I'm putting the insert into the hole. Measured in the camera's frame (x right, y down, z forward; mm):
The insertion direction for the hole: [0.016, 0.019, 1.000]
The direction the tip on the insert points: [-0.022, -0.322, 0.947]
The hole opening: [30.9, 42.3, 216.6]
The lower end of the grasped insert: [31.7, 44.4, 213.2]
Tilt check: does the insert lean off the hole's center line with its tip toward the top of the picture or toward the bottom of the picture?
up
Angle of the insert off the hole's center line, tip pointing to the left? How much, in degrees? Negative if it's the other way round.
2
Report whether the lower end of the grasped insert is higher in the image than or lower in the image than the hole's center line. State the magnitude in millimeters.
2.1 mm lower
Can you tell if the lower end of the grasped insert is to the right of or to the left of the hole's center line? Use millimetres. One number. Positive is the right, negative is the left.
0.8
